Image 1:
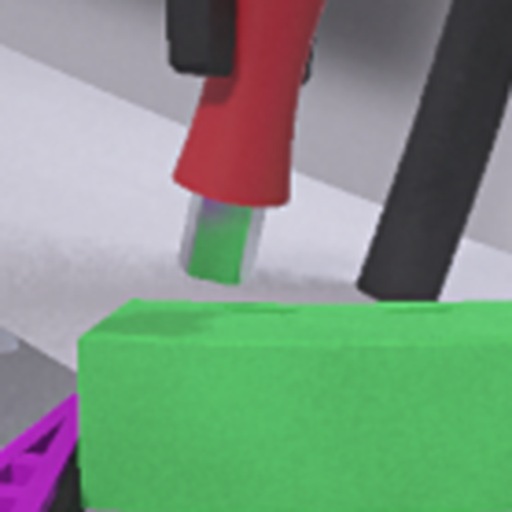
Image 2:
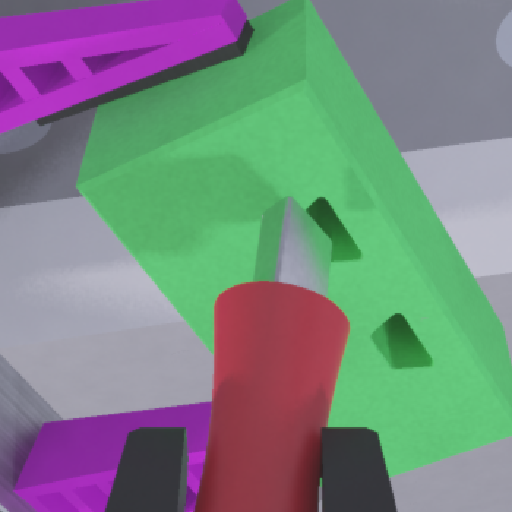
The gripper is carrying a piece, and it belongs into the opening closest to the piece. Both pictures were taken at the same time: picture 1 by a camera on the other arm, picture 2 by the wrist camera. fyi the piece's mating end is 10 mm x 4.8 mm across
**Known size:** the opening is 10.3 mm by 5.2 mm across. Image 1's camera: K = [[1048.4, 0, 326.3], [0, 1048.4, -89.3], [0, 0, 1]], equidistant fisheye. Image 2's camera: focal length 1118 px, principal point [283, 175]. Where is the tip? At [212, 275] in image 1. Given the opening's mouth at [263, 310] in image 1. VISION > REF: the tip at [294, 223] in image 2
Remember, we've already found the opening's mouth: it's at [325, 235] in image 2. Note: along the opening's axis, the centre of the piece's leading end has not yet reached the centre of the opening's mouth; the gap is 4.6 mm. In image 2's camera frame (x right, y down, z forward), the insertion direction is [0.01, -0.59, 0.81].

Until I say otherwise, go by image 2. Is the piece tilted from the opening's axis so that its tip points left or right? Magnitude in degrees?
6° right

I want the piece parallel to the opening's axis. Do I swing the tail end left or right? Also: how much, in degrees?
6° right

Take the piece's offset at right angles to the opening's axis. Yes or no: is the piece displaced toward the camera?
Yes

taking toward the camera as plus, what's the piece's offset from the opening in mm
+5.6 mm

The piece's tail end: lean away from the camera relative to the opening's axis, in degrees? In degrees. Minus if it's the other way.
17

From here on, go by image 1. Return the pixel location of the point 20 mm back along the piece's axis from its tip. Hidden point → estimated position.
[242, 129]

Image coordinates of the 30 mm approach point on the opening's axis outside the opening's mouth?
[264, 81]

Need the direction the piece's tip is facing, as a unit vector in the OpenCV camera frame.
[-0.21, 0.98, 0.01]

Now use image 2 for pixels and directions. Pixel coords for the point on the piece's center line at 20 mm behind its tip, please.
[273, 388]

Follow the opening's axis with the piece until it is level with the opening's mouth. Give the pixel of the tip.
[294, 198]

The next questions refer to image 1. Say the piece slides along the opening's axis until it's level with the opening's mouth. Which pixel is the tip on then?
[212, 310]
